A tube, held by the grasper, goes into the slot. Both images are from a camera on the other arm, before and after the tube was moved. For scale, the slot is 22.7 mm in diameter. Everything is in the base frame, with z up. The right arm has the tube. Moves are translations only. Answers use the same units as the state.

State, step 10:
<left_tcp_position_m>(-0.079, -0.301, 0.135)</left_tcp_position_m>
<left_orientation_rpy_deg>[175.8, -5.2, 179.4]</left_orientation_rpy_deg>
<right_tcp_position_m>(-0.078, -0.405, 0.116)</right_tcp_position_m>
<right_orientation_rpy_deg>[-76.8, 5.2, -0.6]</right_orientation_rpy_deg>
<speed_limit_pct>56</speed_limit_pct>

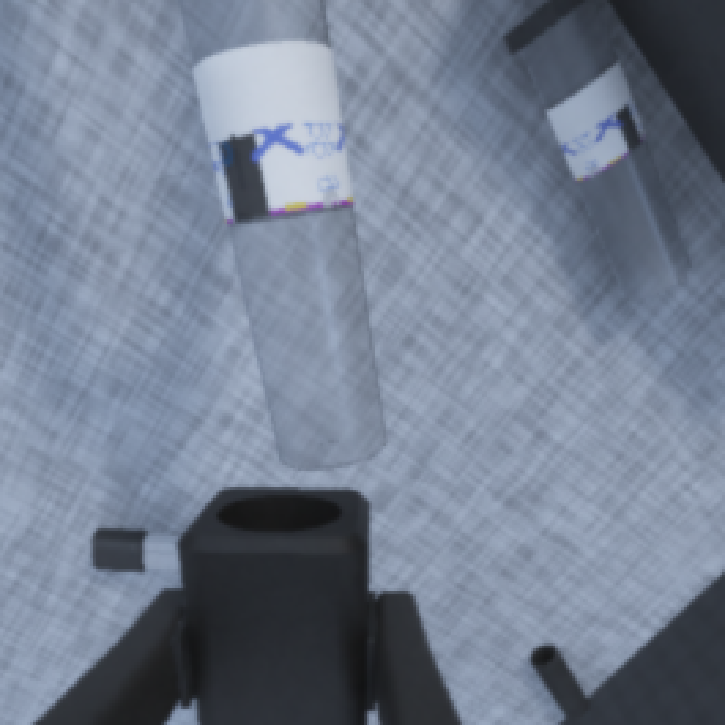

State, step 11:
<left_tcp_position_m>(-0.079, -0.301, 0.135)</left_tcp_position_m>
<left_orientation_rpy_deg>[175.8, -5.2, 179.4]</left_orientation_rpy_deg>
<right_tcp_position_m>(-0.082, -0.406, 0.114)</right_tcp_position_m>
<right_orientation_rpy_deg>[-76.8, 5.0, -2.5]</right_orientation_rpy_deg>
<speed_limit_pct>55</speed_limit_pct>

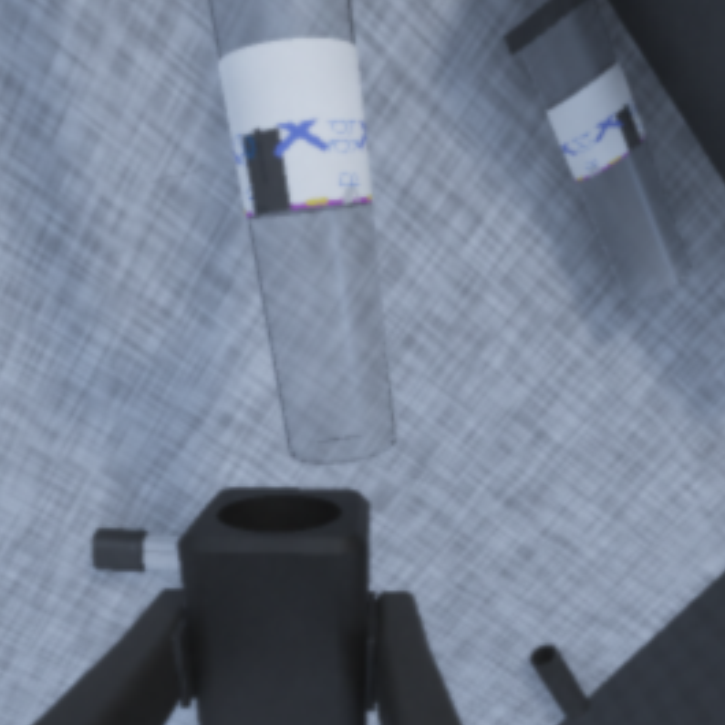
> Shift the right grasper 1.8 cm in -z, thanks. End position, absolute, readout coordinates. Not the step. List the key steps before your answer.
Now at (-0.082, -0.406, 0.114)
Move by (0.000, 0.000, -0.018)
x: -0.082 + 0.000 = -0.082
y: -0.406 + 0.000 = -0.406
z: 0.114 - 0.018 = 0.096
So: (-0.082, -0.406, 0.096)

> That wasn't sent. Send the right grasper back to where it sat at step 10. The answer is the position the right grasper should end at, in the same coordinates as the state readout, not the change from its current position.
(-0.078, -0.405, 0.116)
